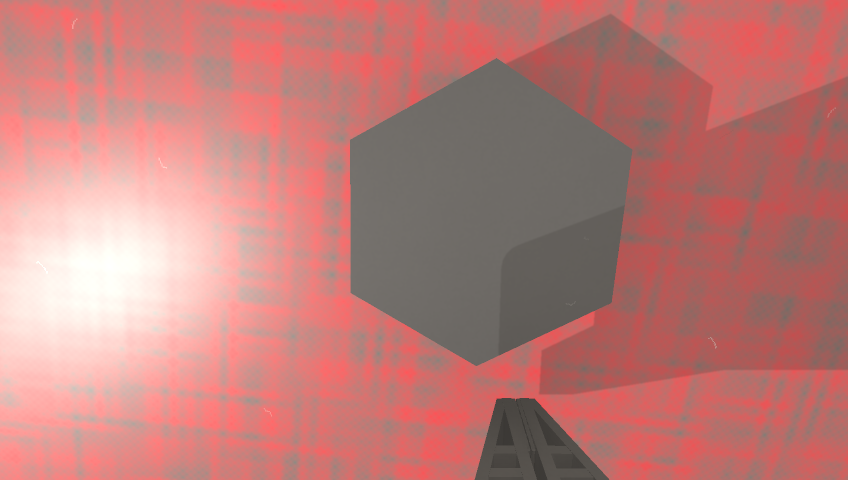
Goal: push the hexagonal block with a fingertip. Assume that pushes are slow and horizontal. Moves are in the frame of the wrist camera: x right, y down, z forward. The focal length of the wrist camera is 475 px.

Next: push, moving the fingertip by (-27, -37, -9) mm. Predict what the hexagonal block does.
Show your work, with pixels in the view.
The push goes from (514, 422) to (401, 271).
In the view, it goes mostly up.
The center of mass is at (477, 208).
The push's line passes left of the center of mass.
Pushing up, left of the center of mass, turns it clockwise.
Answer: It slides, and turns clockwise by about 30° (seen from above).
